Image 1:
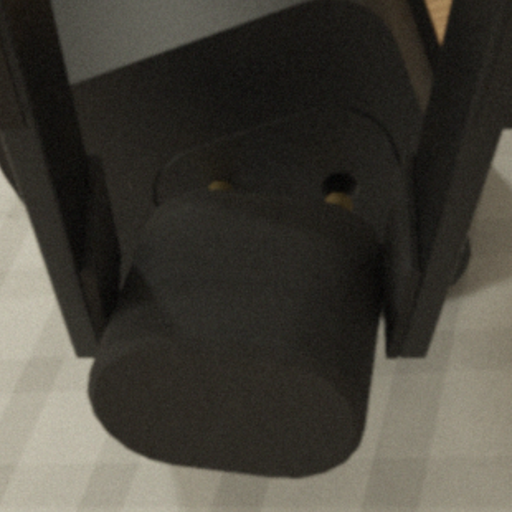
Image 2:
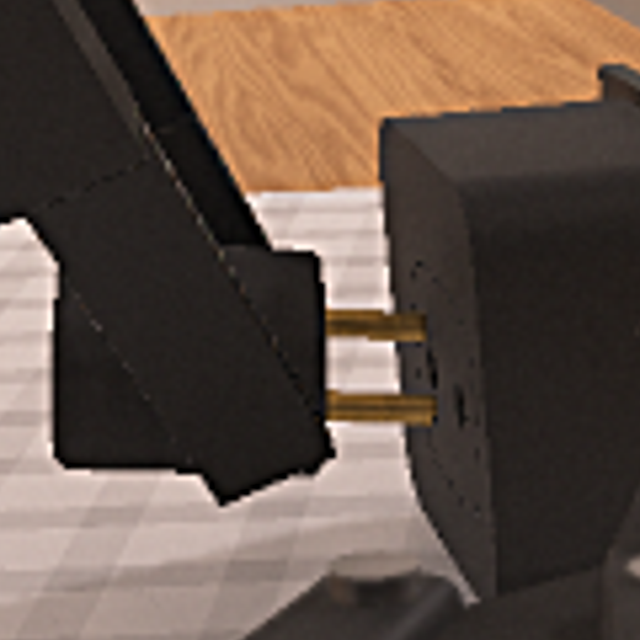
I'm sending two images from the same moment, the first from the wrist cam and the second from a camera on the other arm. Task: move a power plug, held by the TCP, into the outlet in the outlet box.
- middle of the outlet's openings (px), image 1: [285, 204]
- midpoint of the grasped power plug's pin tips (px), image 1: [280, 196]
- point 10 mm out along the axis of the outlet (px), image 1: [286, 244]
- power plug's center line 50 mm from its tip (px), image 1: [224, 409]
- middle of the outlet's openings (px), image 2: [445, 387]
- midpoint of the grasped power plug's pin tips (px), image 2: [431, 368]
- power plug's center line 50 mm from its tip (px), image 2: [67, 352]
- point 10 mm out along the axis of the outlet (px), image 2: [377, 395]
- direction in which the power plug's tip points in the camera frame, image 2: [0.97, 0.01, 0.25]
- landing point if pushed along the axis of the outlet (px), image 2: [444, 366]
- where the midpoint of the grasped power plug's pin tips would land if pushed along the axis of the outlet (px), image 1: [279, 189]

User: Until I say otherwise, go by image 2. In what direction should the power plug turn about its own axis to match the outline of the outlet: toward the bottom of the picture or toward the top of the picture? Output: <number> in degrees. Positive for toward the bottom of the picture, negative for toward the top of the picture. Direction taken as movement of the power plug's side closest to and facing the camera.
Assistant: -22

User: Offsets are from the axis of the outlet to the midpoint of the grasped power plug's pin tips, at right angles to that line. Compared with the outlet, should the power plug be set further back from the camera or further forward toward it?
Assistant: Further back

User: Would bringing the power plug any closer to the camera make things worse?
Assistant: Yes

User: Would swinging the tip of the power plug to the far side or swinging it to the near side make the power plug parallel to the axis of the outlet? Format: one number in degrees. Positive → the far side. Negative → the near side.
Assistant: 4

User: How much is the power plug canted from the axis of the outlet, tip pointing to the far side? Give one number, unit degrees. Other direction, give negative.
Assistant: -4

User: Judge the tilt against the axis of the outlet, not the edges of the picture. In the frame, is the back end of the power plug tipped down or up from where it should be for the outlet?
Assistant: up

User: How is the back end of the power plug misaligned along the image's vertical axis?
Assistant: Tilted up

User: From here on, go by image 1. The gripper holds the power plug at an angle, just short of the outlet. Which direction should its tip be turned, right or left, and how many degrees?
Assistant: Left, 9 degrees

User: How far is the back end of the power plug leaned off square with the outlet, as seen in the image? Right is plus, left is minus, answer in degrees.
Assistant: -9°

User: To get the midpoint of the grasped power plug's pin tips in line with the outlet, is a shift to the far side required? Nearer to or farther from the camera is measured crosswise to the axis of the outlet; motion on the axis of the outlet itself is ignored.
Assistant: yes

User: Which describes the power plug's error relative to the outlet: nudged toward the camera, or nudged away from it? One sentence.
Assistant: It's nudged toward the camera.
